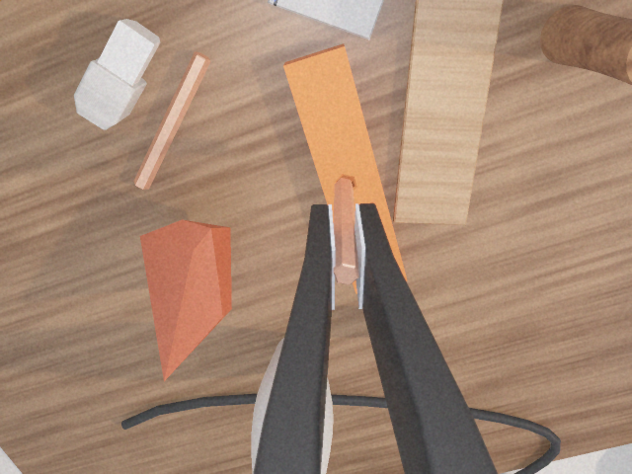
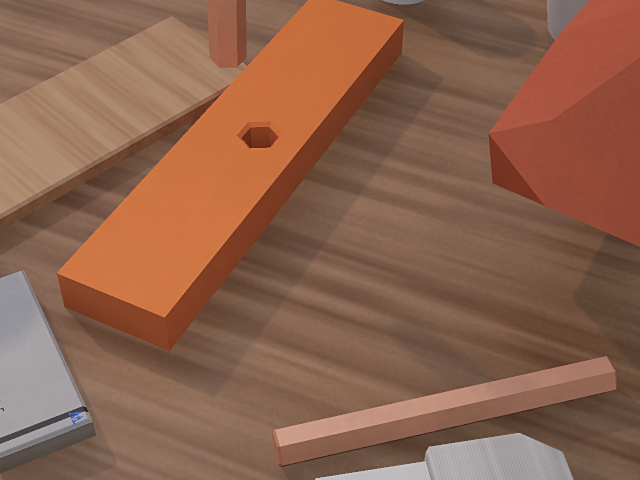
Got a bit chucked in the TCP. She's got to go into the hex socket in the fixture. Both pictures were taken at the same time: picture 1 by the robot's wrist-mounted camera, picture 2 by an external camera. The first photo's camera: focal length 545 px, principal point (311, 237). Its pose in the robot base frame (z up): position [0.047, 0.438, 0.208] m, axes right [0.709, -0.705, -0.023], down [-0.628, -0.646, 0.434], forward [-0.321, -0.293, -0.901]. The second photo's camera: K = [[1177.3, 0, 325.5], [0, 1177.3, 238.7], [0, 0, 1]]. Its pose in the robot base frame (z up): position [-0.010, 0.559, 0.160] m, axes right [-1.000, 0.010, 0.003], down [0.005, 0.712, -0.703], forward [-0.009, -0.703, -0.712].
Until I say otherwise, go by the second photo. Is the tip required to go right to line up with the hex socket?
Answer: yes
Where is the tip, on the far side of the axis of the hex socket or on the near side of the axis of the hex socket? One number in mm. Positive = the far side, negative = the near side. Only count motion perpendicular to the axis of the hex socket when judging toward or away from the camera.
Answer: -6.6
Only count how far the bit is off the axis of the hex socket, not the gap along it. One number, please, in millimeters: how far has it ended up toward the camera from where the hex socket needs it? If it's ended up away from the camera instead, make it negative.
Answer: +6.6 mm
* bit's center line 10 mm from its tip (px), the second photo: (226, 12)
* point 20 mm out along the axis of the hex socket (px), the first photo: (347, 204)
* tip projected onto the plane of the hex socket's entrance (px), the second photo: (235, 158)
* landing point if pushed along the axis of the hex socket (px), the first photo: (341, 164)
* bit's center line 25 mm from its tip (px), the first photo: (344, 217)
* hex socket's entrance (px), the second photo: (259, 134)
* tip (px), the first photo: (343, 185)
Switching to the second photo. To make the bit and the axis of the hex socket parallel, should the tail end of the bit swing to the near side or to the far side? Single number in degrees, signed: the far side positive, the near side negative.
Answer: -0.5
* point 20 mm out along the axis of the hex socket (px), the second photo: (255, 52)
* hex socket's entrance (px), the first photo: (345, 184)
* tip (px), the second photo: (228, 59)
